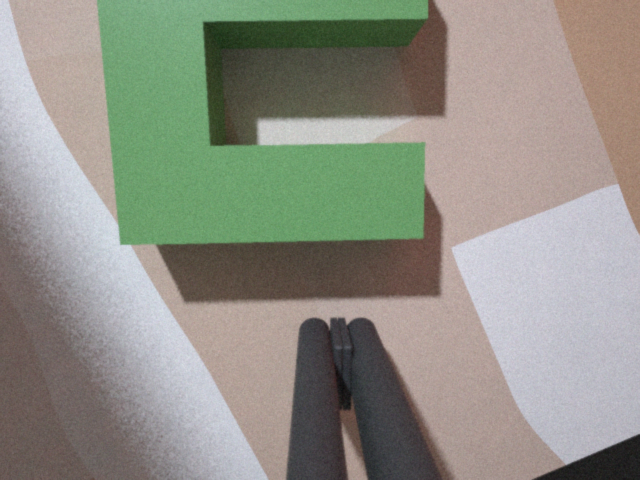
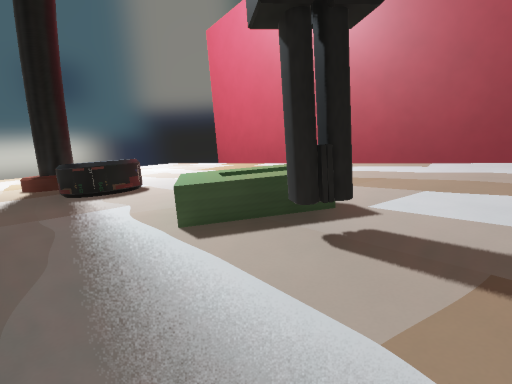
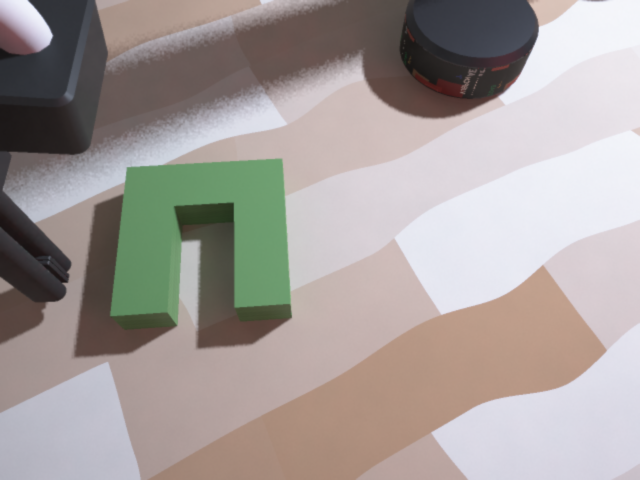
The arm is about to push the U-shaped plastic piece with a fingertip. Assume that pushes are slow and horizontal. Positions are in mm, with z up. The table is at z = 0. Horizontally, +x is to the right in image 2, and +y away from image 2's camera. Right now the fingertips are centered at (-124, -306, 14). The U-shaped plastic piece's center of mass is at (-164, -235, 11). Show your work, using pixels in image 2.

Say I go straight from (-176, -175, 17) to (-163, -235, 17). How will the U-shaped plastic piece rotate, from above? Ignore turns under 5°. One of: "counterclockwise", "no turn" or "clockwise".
Center of mass: (238, 188)
Path: (228, 173) to (238, 180)
The line of the push goes through the center of mass.
That leaves almost no lever to turn it.
Answer: no turn
